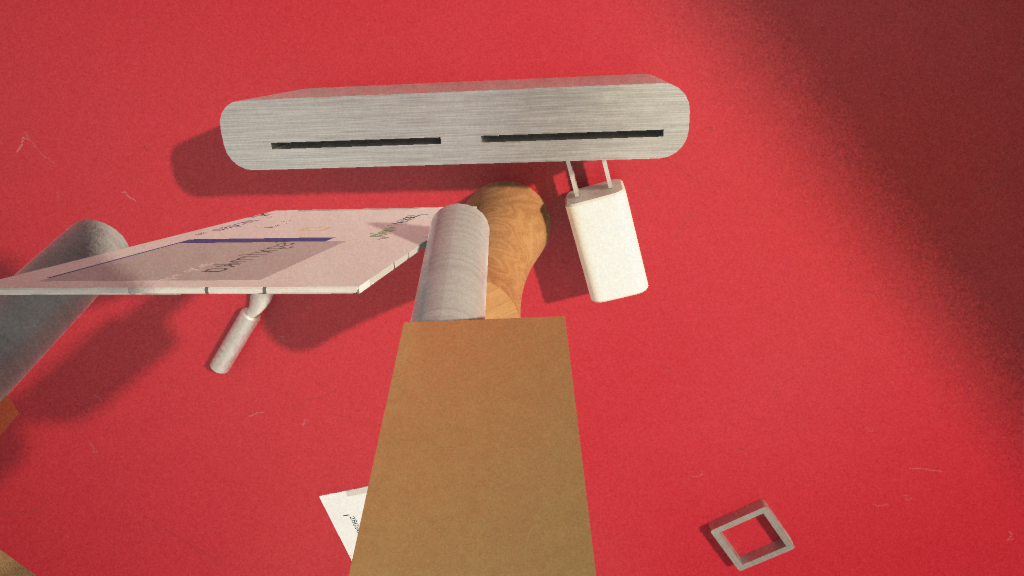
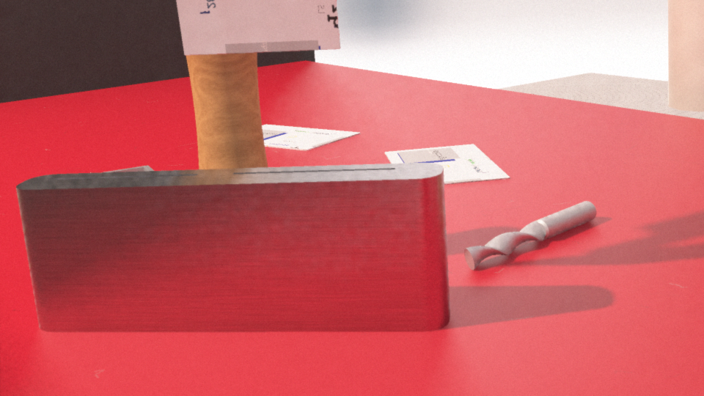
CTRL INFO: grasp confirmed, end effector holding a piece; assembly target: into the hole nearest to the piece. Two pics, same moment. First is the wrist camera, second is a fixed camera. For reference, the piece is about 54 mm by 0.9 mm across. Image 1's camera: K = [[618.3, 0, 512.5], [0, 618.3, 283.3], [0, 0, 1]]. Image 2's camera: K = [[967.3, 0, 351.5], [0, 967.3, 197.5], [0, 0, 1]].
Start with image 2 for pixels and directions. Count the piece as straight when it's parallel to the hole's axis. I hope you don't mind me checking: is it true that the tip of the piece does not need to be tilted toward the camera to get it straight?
No
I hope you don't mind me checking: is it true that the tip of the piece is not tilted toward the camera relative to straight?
Yes
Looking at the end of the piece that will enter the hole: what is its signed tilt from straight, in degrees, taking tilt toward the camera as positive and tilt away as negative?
-8°
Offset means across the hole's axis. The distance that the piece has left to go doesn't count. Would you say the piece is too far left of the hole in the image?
Yes
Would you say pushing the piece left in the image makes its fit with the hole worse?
Yes
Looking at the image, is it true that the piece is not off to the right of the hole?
Yes
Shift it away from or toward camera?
Toward
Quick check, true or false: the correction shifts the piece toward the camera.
True
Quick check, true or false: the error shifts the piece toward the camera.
False
